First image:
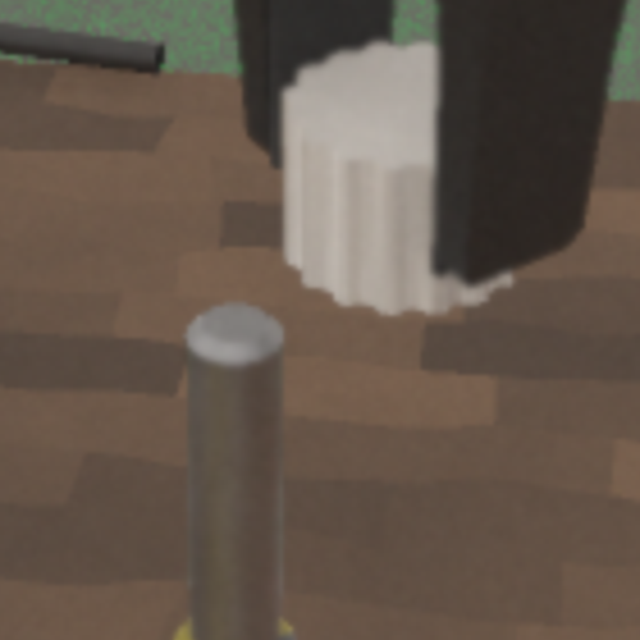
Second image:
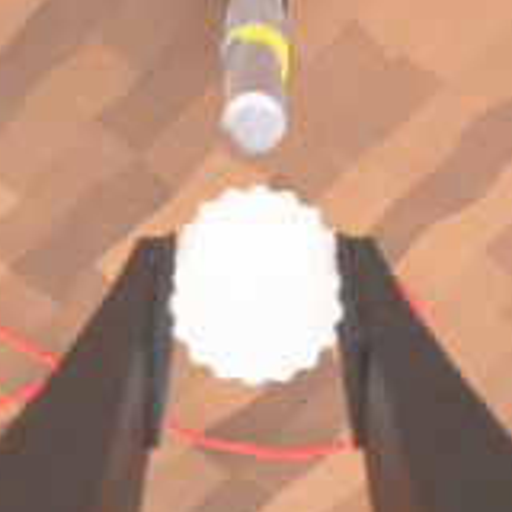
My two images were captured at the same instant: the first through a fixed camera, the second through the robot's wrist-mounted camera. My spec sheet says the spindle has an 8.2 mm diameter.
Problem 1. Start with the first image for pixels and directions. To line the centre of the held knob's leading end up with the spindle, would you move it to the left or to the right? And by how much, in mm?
14 mm left
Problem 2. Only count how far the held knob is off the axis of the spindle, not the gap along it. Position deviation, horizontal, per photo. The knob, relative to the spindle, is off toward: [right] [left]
Right
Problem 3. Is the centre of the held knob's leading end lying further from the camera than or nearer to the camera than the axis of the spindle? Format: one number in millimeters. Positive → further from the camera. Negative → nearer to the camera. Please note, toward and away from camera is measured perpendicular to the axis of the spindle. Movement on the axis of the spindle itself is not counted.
+12
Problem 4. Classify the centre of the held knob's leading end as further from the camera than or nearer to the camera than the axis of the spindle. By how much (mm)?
12 mm further
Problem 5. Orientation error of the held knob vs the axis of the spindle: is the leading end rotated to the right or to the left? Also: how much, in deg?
0°
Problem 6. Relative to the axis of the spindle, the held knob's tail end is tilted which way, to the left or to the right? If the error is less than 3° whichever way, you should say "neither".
neither
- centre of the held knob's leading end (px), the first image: (405, 245)
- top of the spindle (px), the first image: (234, 323)
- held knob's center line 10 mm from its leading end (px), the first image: (407, 146)
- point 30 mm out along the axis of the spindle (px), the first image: (234, 5)
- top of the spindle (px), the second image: (253, 126)
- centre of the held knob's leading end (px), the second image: (256, 259)
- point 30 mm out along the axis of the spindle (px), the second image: (252, 214)
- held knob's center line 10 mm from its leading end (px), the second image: (256, 292)
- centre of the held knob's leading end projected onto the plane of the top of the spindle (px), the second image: (256, 258)
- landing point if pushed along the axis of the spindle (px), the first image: (405, 248)
